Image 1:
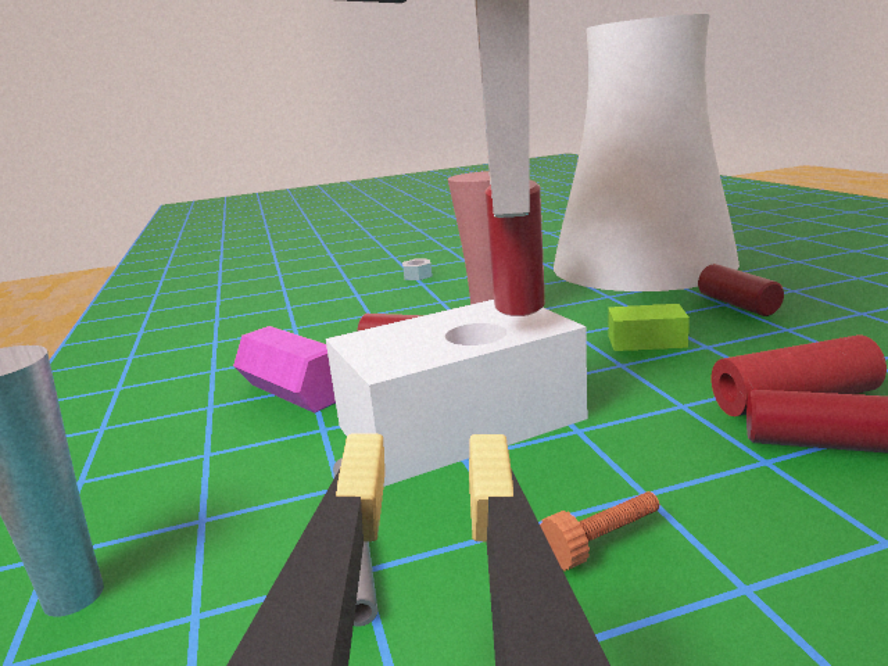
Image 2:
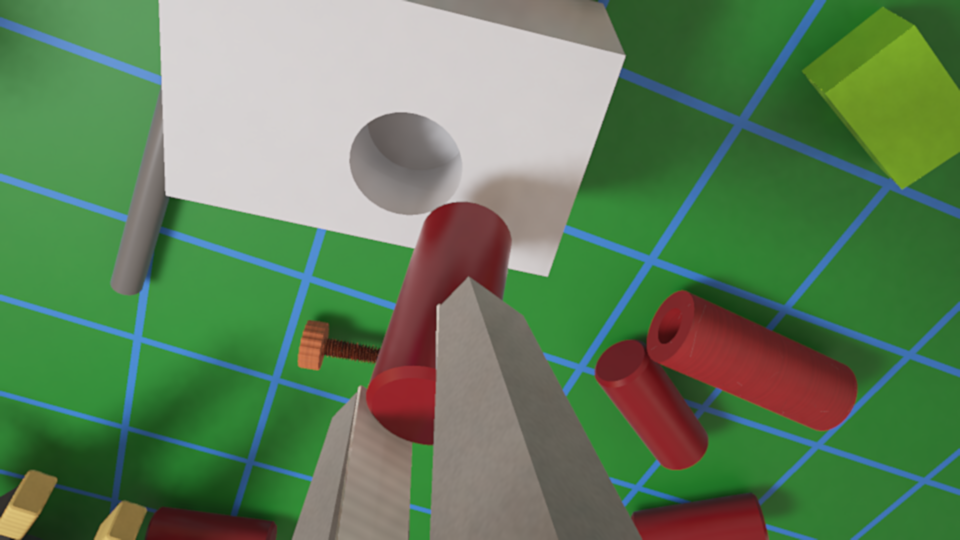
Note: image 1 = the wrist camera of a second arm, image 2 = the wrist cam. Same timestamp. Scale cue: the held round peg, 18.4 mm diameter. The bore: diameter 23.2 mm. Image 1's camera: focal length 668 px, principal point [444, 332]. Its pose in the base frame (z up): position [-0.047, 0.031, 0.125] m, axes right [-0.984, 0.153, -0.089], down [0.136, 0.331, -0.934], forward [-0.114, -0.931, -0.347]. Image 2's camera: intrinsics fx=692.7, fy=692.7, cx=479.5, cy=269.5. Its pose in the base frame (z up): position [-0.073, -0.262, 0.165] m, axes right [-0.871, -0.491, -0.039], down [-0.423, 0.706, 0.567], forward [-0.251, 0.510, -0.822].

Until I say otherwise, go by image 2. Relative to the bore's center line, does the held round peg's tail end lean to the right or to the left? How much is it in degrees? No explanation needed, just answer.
4° left
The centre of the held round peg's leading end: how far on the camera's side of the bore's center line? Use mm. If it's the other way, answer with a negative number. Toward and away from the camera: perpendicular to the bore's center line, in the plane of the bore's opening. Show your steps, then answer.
Image 2: tip at [467, 236], bore at [405, 166]
Image 1: tip at [519, 306], bore at [475, 333]
Let g be the gap along the axis, d the offset away from image 2's camera, and s the offset to the right in image 2
s ≈ 14.7 mm
In image 2 it looks 9.8 mm out along the axis: 0.46 g + 0.88 d - 0.1 s = 9.8
In image 1 it looks 8.6 mm out along the axis: 0.94 g - 0.31 d + 0.16 s = 8.6
Solving: g = 9.3 mm, d = 8.0 mm
So: -8.0
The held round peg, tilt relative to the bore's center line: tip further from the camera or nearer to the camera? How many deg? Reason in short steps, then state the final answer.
If it were straight, the held round peg would be seen about 32° from end-on
It's seen about 38° from end-on
Its tail end leans 38 - 32 = 6° further from the camera, so its tip points nearer to the camera
So: 6° nearer
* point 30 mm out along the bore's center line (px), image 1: [469, 254]
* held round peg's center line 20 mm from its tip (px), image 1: [516, 255]
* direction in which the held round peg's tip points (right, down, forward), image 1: [0.11, 0.88, 0.47]
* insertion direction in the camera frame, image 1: [0.09, 0.93, 0.35]
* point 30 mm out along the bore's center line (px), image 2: [383, 245]
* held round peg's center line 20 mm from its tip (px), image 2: [450, 303]
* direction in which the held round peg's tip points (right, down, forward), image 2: [0.13, -0.63, 0.76]
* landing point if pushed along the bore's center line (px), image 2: [469, 212]
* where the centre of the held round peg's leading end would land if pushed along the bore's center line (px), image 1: [520, 330]
